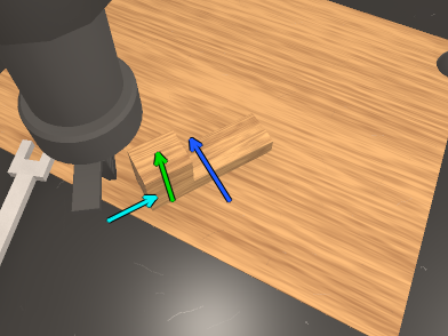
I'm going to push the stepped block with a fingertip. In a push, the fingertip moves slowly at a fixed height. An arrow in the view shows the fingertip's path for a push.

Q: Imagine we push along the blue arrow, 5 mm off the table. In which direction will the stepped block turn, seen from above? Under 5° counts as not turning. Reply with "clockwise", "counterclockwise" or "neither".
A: counterclockwise

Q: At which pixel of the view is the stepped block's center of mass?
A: (189, 162)

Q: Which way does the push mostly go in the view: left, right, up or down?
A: up
